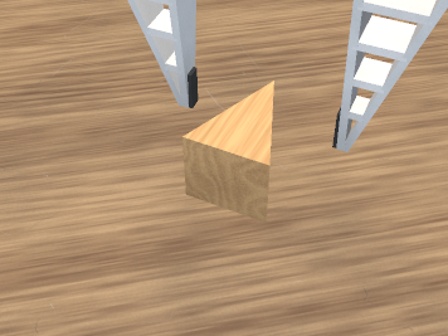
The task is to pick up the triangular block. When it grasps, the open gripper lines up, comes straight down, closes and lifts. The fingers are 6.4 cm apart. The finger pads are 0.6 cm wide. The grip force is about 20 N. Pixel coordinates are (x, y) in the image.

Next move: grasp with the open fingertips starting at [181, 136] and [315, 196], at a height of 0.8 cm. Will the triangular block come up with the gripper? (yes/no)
yes
